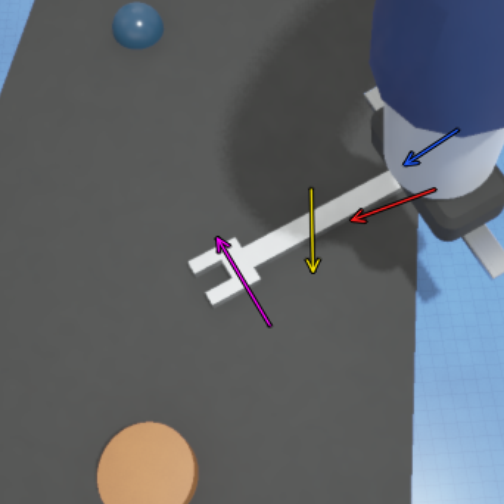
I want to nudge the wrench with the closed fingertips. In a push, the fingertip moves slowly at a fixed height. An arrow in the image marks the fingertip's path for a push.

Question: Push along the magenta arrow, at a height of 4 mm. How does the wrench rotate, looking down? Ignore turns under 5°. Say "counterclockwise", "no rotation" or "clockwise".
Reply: clockwise

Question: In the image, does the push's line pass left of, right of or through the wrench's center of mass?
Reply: Left of it

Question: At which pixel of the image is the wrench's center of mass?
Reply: (308, 227)
